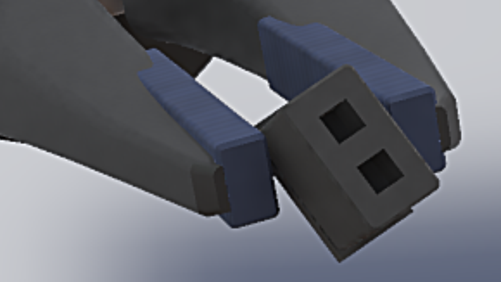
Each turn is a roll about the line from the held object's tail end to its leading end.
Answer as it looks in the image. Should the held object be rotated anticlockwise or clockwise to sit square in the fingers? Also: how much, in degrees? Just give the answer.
Clockwise, 19 deg
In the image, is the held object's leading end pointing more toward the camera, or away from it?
Toward
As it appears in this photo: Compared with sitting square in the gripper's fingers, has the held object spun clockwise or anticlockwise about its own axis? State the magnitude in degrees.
Anticlockwise, 19 deg
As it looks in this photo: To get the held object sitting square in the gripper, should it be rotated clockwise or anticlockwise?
Clockwise
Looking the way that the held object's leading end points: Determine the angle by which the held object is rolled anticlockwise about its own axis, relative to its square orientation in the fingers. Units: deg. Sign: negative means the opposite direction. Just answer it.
-19
